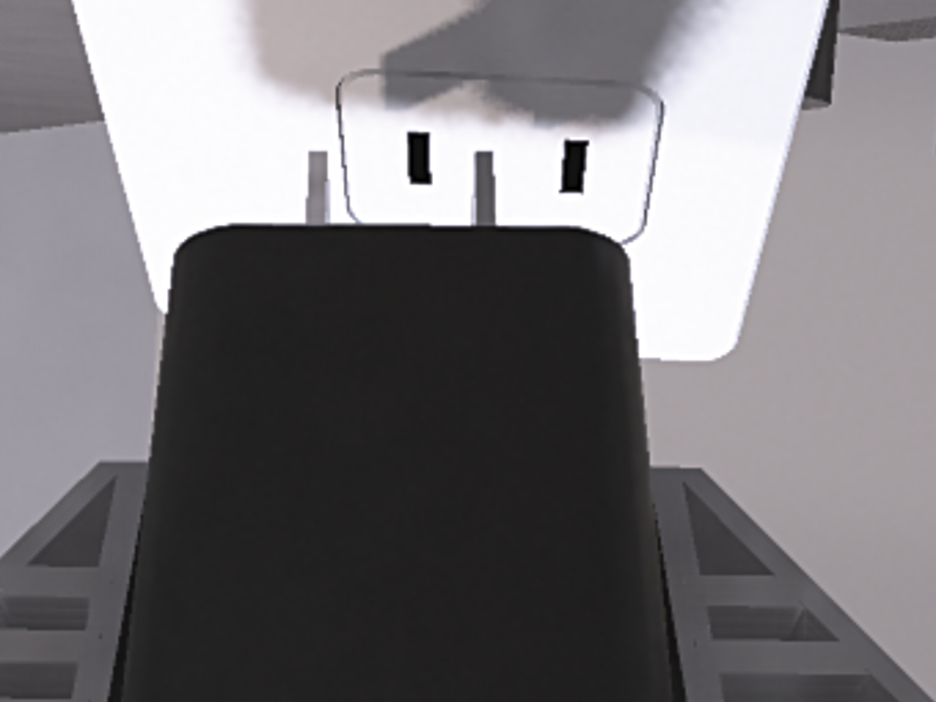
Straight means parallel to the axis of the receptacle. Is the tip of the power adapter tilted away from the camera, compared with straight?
Yes

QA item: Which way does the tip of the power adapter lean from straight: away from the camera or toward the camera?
The tip leans 2° away from the camera.

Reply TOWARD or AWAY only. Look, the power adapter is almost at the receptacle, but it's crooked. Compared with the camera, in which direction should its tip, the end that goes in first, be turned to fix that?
TOWARD

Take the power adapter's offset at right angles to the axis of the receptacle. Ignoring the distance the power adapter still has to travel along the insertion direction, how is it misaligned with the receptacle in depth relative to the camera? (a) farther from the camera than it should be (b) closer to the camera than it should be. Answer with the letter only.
b

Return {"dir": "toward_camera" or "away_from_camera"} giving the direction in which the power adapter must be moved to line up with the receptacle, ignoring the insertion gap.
{"dir": "away_from_camera"}

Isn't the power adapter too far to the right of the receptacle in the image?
No

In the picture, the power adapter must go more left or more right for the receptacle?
More right

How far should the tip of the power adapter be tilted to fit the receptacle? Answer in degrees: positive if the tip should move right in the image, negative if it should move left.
+6°

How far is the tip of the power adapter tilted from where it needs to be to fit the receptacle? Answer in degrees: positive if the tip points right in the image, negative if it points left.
-6°

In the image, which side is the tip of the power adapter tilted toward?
Left
